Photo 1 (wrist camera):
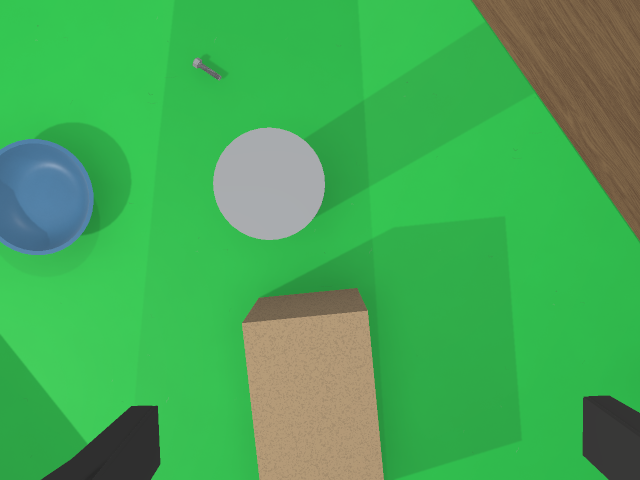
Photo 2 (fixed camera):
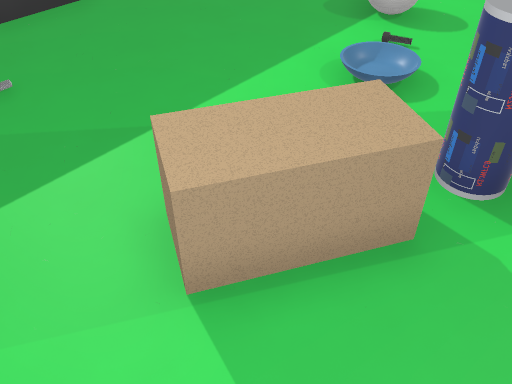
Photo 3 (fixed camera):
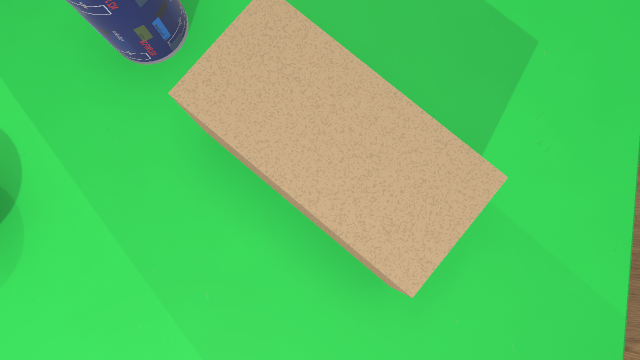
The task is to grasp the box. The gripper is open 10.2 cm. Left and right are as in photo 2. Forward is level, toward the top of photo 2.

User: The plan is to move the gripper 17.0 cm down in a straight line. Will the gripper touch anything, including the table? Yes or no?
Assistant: No
